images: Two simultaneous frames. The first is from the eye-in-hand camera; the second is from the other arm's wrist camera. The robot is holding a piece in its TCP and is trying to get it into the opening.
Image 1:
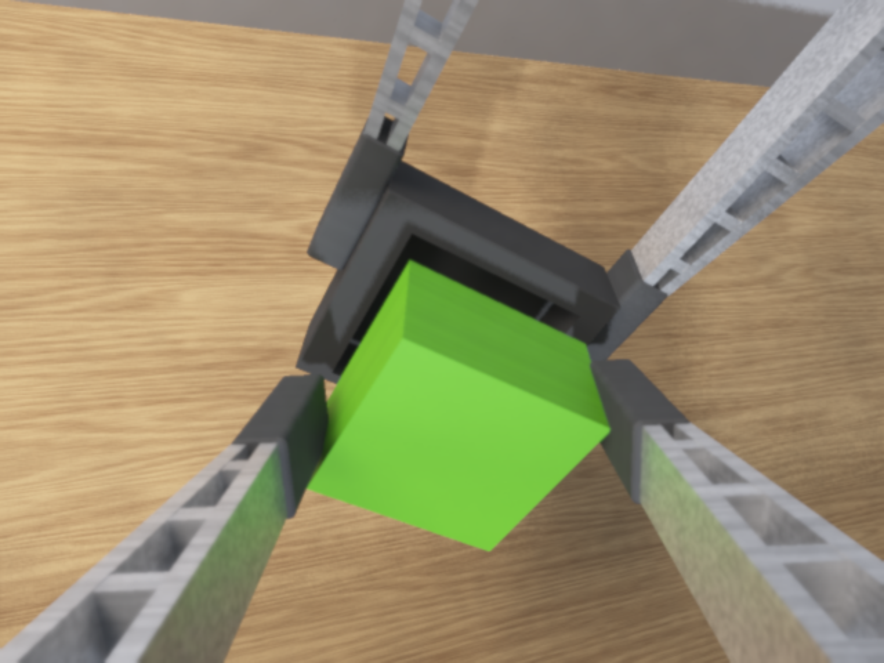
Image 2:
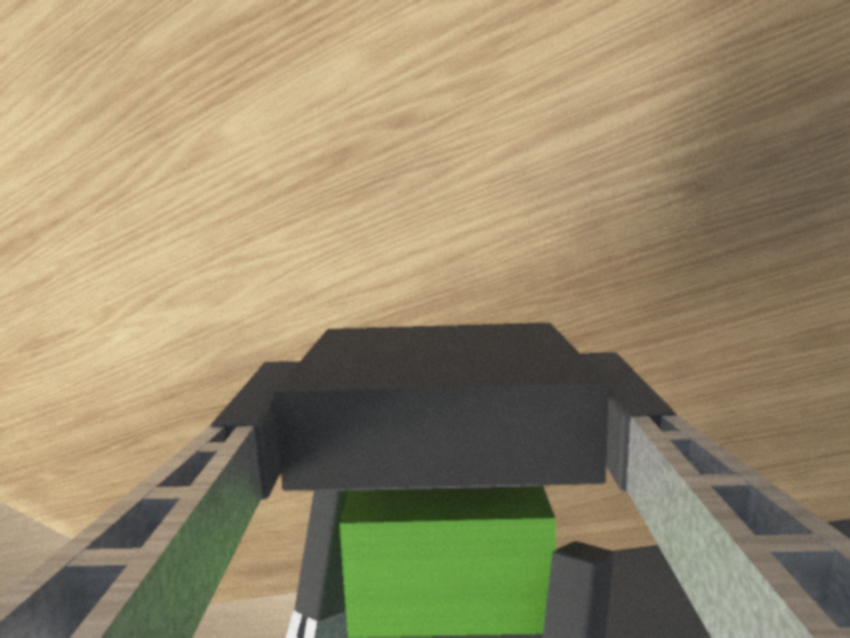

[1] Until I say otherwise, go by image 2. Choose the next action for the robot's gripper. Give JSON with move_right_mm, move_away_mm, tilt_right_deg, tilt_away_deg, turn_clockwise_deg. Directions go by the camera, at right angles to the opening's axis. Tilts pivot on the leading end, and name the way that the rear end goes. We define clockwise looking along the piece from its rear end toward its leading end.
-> {"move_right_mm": 0.0, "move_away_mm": -0.1, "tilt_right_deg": 0, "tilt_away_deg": 0, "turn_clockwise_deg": 0}

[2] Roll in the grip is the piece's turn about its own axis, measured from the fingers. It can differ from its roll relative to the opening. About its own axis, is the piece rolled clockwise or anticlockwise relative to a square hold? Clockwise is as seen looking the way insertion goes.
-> clockwise
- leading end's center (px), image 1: (451, 373)
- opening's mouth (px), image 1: (451, 345)
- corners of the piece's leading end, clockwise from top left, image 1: (410, 260), (585, 344), (483, 461), (327, 401)
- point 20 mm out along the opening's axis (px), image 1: (451, 395)
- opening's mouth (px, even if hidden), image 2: (444, 430)
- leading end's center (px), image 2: (445, 471)
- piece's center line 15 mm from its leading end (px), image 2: (447, 524)
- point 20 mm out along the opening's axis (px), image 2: (446, 502)
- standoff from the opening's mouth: 12 mm
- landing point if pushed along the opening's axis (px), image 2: (444, 430)
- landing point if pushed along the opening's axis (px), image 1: (451, 345)

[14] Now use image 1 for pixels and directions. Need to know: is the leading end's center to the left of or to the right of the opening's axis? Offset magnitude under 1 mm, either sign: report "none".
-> none
